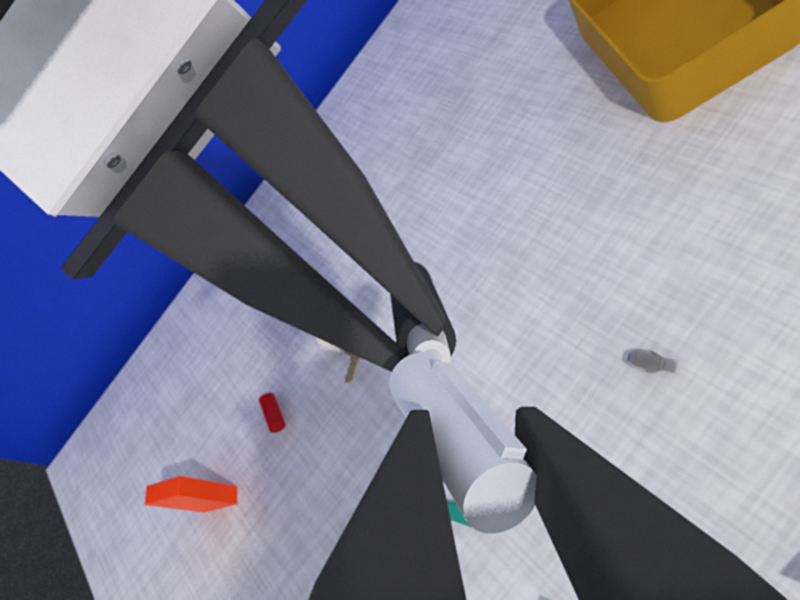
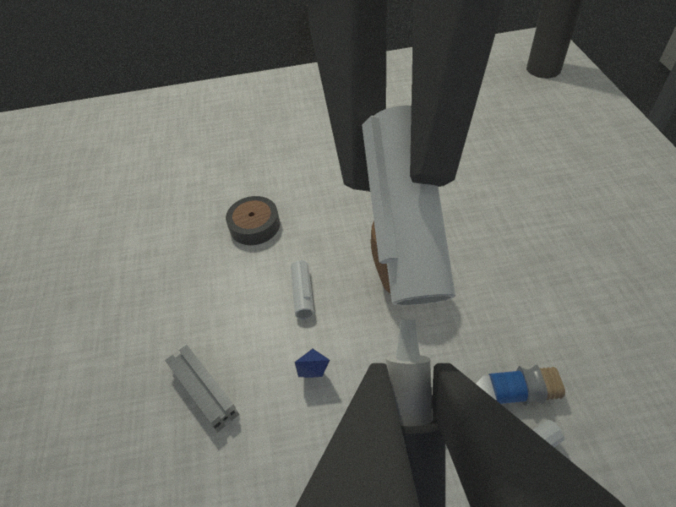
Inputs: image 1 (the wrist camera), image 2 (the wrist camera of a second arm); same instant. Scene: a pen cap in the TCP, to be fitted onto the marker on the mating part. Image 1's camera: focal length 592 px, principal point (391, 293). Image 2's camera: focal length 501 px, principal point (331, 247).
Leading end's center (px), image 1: (417, 379)
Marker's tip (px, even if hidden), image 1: (435, 372)
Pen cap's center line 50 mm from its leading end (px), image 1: (500, 495)
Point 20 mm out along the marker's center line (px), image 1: (443, 402)
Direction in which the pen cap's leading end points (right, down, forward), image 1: [-0.28, -0.32, 0.90]
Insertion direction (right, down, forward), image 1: [-0.03, -0.24, 0.97]
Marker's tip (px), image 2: (408, 319)
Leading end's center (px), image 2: (423, 300)
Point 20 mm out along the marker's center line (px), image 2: (407, 243)
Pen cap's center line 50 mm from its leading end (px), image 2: (398, 123)
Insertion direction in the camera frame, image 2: [0.00, 1.00, 0.01]
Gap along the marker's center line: 0.54 cm
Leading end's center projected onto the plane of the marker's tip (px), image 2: (423, 321)
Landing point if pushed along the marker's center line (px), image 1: (416, 372)
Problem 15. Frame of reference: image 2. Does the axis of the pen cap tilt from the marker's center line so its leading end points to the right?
Yes
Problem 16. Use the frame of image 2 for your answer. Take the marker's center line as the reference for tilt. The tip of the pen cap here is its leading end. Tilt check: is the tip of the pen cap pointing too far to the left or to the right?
right
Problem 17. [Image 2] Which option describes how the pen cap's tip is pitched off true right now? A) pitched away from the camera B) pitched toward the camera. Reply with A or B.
B
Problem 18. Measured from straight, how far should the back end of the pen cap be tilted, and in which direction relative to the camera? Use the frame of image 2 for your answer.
13.1°, toward the camera
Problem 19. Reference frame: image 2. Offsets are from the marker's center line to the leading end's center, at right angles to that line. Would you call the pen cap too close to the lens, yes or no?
Yes
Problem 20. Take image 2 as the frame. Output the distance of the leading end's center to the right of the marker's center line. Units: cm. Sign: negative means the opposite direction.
0.40
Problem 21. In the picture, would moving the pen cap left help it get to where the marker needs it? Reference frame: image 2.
Yes
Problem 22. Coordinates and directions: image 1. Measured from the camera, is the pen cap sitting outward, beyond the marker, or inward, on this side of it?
Inward
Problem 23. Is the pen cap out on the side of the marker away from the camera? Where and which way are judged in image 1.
No
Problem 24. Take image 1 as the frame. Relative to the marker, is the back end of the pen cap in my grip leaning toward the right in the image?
Yes
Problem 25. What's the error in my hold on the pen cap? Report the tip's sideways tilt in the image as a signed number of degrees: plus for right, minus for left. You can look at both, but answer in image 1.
-12.7°
